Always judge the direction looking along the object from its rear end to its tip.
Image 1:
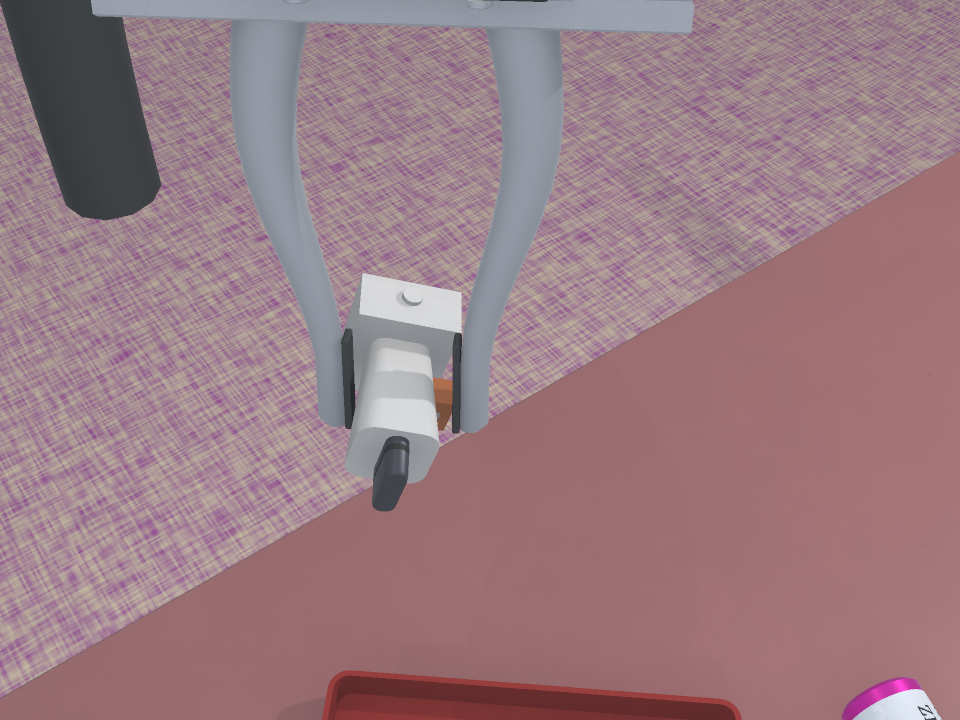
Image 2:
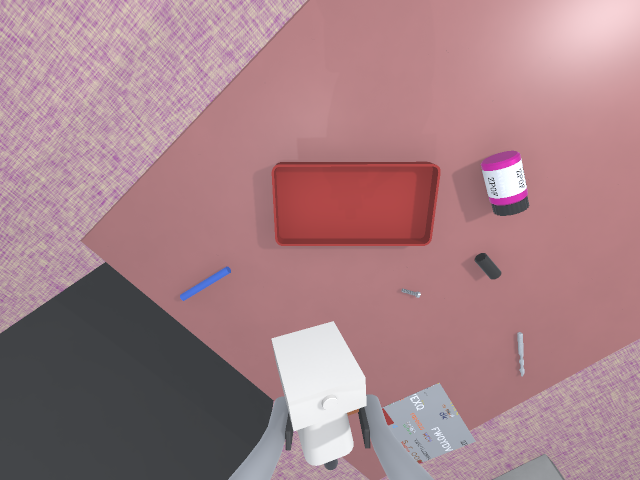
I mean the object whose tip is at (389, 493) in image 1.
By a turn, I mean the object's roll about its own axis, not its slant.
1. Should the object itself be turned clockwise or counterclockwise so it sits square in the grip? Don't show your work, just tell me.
Clockwise
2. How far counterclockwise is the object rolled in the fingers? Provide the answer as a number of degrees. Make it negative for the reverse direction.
17
